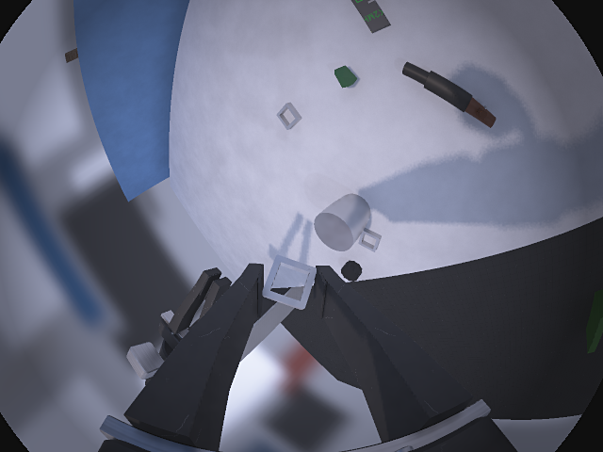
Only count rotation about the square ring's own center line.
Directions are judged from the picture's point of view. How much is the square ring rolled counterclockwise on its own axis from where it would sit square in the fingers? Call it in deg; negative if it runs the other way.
-18
